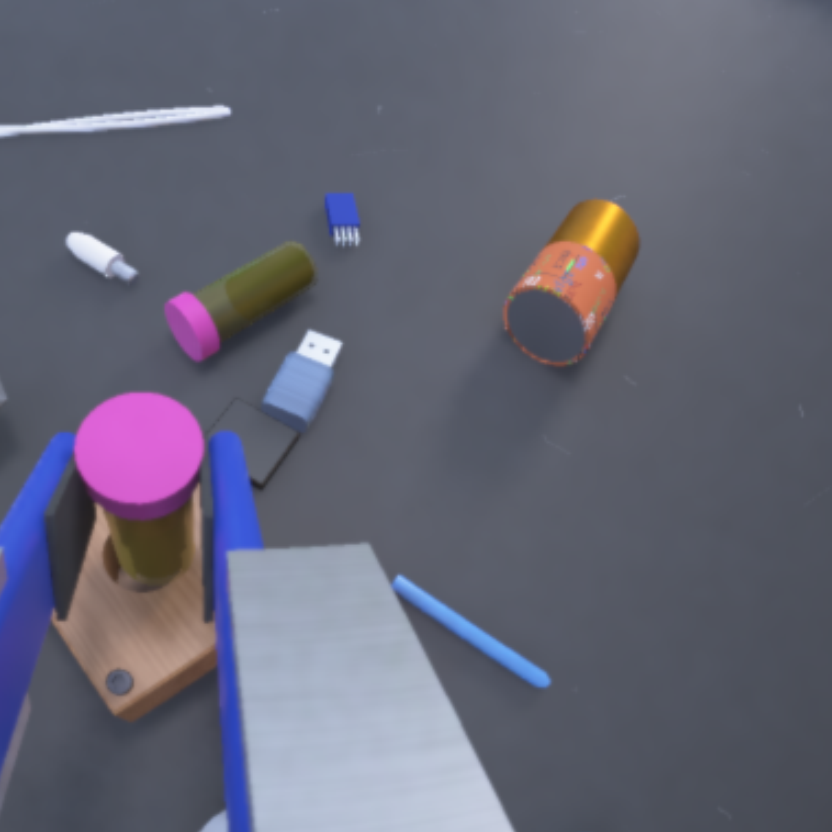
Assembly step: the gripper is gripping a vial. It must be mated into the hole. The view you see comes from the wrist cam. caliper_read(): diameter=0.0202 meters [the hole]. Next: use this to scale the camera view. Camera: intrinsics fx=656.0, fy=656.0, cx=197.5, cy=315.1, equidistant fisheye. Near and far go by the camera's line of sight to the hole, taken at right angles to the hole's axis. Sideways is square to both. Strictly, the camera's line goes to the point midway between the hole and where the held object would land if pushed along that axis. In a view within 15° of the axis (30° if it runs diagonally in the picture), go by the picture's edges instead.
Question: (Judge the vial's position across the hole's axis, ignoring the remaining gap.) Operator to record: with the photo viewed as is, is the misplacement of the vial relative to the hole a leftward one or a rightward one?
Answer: Rightward
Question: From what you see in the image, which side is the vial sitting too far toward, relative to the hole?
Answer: The right
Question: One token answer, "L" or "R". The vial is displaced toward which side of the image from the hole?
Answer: R
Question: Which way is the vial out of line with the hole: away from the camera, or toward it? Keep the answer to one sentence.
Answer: It is out of line toward the camera.
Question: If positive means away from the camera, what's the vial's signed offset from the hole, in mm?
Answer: -1.9 mm
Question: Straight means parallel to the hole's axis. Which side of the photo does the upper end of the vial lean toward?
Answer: The right.
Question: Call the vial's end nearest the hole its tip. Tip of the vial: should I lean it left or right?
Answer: Right.
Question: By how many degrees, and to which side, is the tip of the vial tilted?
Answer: 4° to the left
